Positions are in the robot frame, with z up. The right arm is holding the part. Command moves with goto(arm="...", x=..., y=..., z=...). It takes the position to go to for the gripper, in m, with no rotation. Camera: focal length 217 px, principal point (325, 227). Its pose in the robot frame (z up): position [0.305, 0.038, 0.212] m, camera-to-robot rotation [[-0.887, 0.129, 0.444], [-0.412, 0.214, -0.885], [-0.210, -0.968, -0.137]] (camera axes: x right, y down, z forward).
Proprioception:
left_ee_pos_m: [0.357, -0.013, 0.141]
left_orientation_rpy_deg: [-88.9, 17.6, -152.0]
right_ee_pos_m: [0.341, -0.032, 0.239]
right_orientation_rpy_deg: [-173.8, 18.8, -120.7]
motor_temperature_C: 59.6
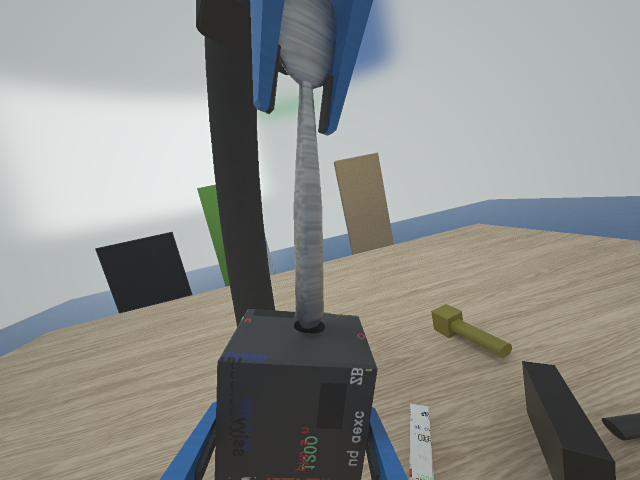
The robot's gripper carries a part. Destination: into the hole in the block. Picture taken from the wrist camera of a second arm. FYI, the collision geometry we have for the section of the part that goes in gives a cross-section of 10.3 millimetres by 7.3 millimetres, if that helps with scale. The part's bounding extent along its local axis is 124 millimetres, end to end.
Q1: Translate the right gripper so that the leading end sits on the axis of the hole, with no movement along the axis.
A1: goto(arm="right", x=0.342, y=-0.035, z=0.239)
